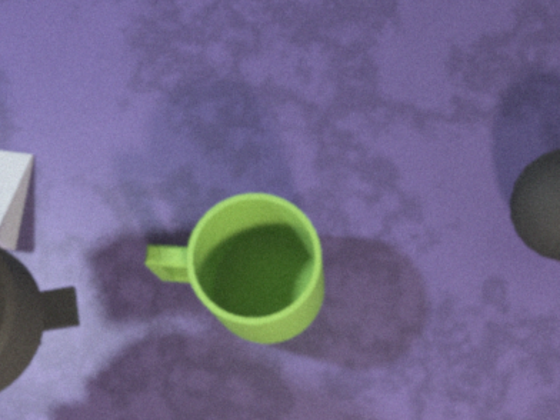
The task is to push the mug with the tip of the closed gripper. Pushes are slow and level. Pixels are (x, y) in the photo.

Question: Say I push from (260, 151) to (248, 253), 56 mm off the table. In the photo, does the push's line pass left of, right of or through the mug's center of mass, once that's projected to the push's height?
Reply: Through it

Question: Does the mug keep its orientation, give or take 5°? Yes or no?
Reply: Yes
